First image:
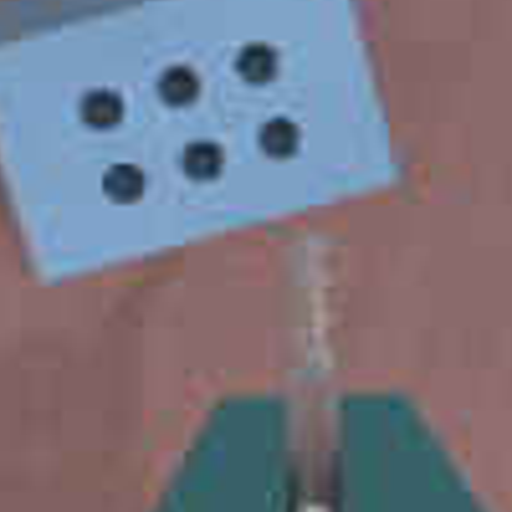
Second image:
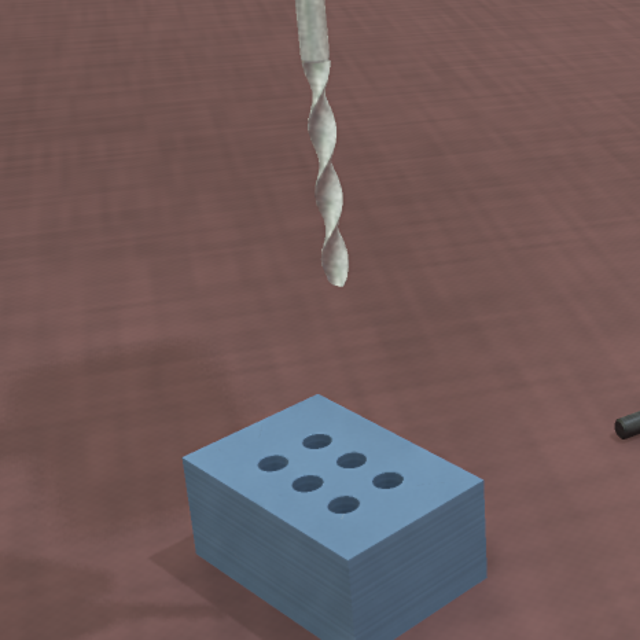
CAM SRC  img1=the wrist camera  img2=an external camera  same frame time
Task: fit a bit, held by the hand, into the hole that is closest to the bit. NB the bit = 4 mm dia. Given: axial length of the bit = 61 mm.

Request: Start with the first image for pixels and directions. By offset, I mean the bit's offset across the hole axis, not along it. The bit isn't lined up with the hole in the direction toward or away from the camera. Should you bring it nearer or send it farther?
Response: Farther
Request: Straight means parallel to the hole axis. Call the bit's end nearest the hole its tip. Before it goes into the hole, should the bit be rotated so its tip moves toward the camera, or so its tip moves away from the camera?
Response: It should be rotated so its tip moves toward the camera.
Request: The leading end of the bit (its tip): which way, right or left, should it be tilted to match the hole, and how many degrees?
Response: Left, 4°
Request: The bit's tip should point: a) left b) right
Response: a
